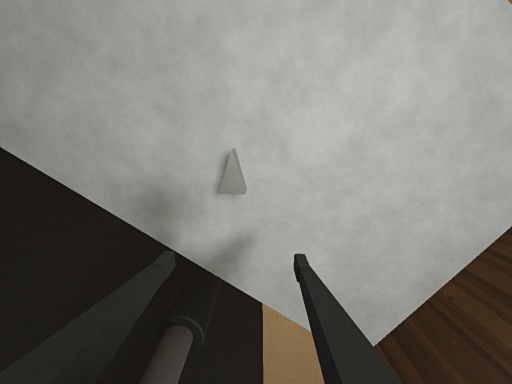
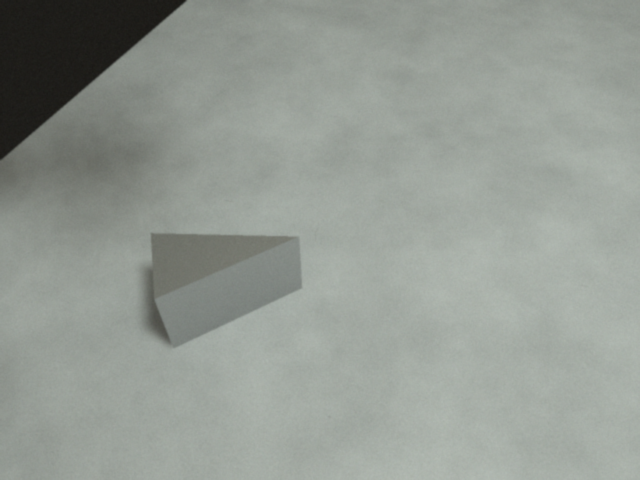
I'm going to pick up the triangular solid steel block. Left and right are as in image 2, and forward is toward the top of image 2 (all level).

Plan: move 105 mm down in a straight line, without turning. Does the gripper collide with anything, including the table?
No
